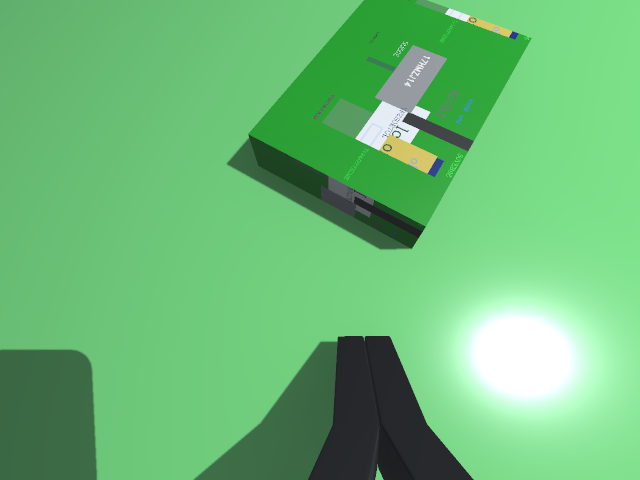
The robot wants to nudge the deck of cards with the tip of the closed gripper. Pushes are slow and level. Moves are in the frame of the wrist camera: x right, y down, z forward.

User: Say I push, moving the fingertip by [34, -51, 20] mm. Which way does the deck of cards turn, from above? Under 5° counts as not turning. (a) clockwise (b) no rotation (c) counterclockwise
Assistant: c

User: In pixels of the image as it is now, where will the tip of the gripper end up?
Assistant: [456, 185]
